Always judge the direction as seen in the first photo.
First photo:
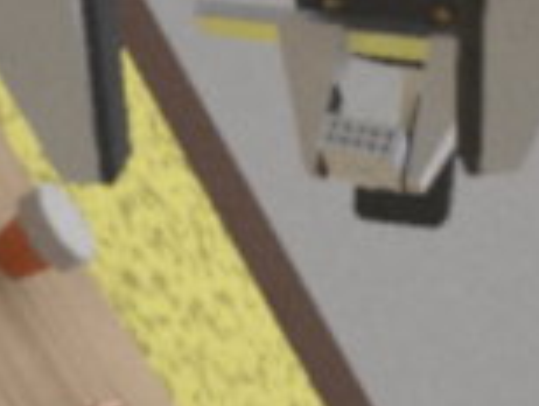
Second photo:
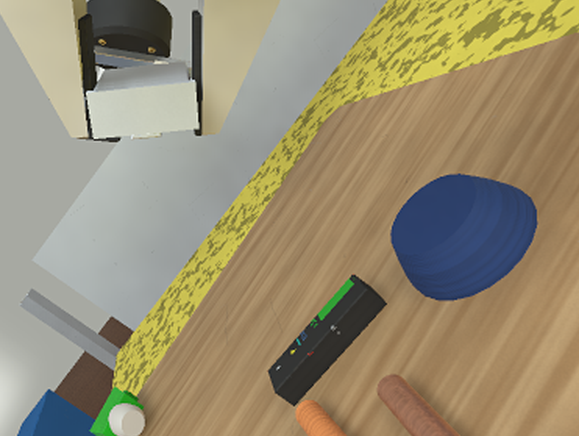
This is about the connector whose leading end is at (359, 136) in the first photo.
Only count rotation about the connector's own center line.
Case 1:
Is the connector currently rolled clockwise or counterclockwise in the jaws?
clockwise
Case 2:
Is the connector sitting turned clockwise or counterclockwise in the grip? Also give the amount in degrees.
clockwise, 4.3°
